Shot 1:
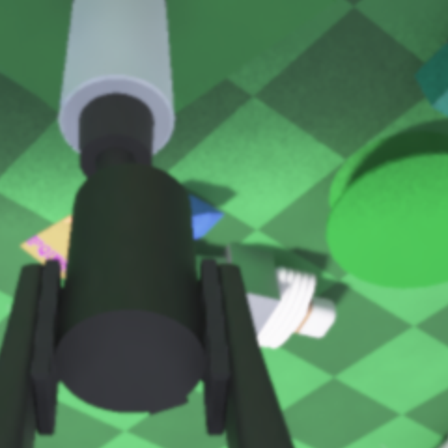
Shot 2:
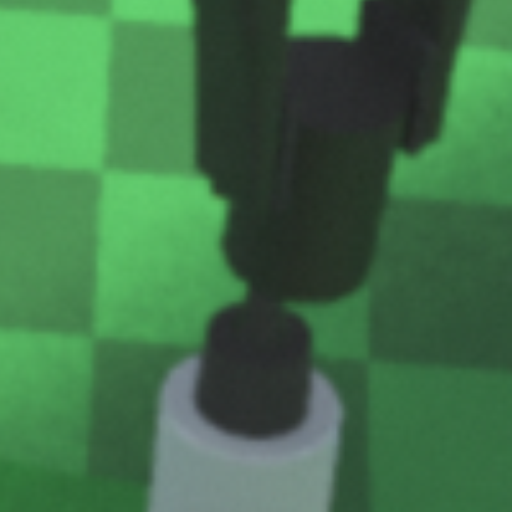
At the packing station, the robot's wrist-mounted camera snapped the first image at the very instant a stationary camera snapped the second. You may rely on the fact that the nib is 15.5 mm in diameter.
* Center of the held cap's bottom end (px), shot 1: (132, 209)
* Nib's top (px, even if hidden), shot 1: (114, 191)
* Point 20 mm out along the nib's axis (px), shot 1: (112, 283)
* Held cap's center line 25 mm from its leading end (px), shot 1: (130, 339)
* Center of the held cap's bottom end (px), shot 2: (295, 255)
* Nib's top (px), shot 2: (265, 287)
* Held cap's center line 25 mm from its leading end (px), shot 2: (327, 105)
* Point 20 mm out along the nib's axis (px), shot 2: (280, 164)
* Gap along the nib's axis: 12 mm
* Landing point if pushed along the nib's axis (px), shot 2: (286, 329)
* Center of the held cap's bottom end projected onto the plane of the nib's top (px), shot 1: (132, 157)
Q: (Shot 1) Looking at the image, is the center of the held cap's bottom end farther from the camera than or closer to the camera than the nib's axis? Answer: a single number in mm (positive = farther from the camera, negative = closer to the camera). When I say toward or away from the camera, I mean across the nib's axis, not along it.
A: -8
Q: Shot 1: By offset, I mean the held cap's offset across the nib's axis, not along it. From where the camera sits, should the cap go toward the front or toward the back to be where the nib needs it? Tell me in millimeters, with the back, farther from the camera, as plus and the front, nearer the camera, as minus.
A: +8 mm
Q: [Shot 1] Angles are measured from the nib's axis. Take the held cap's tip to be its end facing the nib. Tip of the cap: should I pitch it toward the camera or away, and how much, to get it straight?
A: Toward, 4.8°
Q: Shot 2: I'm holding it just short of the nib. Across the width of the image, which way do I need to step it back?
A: To the left.
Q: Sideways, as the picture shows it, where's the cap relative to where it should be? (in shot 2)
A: Too far right
